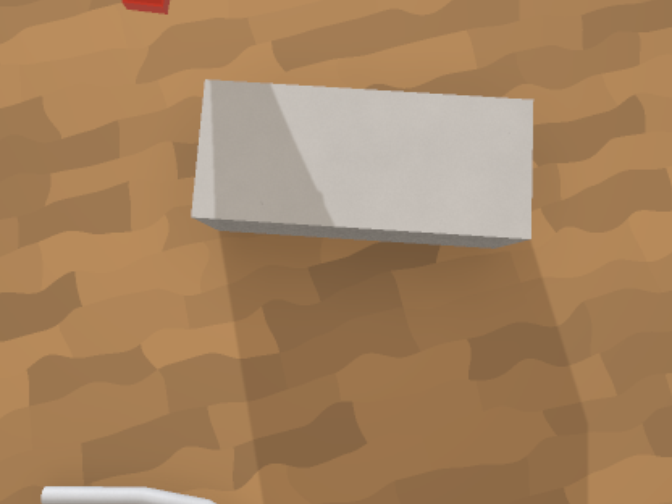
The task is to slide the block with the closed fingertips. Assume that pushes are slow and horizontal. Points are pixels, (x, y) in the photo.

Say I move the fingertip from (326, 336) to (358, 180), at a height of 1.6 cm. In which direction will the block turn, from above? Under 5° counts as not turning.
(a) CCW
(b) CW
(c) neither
c
